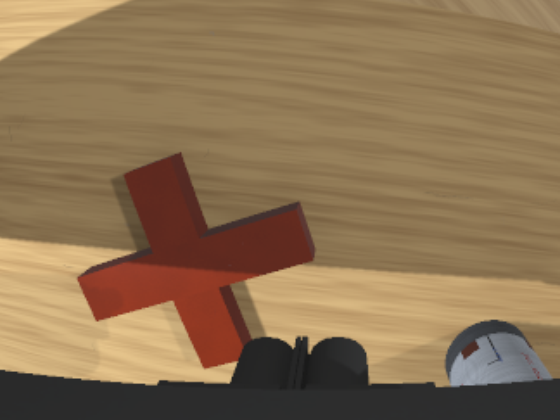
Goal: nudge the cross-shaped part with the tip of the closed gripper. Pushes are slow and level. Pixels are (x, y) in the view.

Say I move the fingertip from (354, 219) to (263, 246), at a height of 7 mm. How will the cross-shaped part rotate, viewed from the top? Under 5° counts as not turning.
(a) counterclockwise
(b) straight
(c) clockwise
b
